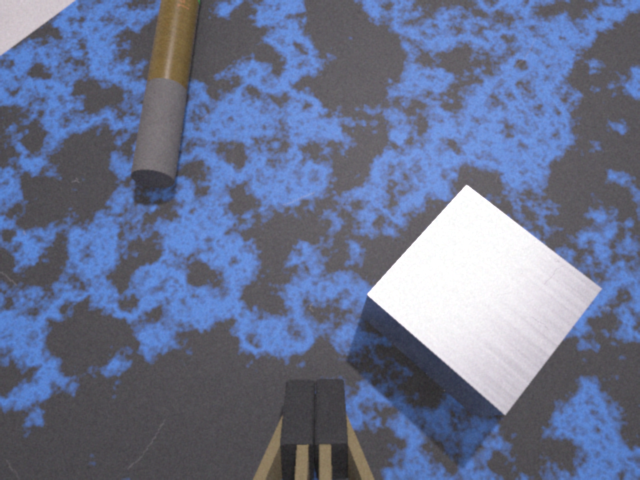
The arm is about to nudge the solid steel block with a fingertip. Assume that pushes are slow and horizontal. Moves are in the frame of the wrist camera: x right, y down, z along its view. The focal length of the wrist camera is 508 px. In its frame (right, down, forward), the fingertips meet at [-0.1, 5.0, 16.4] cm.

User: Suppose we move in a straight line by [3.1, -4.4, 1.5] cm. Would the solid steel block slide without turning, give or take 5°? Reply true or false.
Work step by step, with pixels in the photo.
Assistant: The push goes from [315, 395] to [402, 257].
In the photo, it goes mostly up.
The center of mass is at [469, 303]. Projected to the push's height, it's at [465, 306].
The push's line passes left of the center of mass.
Pushing up, left of the center of mass, turns it clockwise.
Answer: false

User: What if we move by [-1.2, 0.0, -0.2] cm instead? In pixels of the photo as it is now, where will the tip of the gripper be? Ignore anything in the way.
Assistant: [277, 397]

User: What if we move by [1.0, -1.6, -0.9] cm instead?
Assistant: [347, 351]
